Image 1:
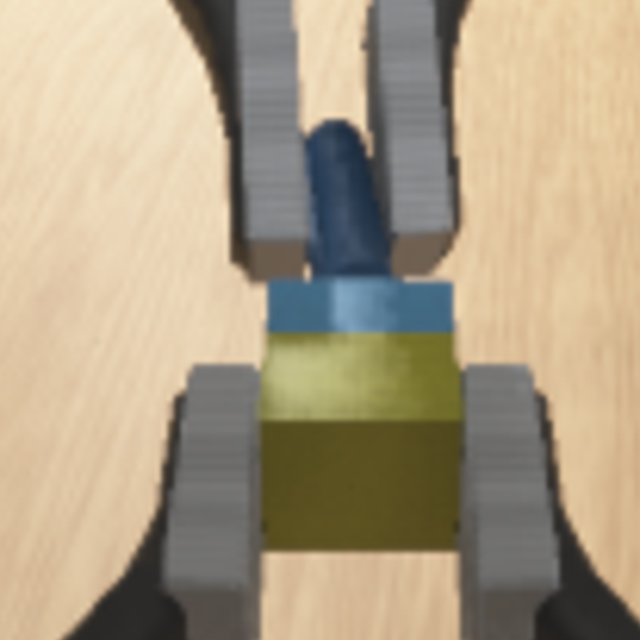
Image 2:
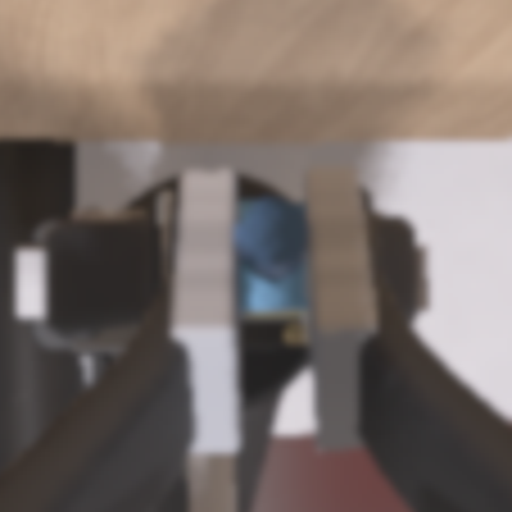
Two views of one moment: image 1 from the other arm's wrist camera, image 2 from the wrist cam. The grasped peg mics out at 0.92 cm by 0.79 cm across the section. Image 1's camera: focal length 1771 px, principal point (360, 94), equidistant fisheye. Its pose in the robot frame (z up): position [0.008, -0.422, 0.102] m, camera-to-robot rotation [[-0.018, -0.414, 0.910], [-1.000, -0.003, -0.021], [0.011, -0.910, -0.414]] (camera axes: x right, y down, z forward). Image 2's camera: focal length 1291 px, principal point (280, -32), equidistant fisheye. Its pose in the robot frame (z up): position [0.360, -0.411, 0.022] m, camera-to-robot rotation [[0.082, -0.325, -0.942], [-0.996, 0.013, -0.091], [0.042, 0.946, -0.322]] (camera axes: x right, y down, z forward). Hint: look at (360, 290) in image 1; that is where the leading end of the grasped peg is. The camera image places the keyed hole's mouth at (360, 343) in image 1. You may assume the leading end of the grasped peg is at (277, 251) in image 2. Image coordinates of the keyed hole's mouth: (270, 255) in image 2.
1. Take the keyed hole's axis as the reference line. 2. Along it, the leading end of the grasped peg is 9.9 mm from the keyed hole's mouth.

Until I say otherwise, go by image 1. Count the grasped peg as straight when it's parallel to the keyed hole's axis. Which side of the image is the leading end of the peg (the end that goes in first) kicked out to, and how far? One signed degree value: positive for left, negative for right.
-6°
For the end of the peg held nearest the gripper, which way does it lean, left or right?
left
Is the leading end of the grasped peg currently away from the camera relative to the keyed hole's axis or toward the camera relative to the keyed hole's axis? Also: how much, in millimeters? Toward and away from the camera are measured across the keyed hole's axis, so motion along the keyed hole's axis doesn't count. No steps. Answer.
toward, 0.1 mm
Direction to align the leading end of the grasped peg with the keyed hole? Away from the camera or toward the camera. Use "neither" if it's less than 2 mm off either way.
neither
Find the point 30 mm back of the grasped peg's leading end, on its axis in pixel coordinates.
(336, 159)
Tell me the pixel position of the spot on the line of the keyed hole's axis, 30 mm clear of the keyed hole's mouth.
(360, 198)
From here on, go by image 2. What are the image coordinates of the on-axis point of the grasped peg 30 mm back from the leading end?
(277, 233)
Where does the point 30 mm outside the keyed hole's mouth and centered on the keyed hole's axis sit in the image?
(293, 240)
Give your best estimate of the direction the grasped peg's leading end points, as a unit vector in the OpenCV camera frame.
[0.00, 0.28, 0.96]
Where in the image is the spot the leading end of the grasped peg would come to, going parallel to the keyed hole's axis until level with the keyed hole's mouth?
(271, 255)
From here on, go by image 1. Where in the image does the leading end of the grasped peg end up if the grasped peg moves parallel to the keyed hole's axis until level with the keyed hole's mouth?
(360, 342)
